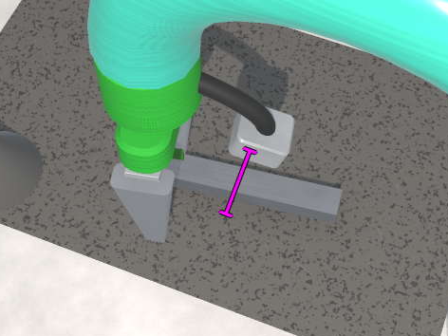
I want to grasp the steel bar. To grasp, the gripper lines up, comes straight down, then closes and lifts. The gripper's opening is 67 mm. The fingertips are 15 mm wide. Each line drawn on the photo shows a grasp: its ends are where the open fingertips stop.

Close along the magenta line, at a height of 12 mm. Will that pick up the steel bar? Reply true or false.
true
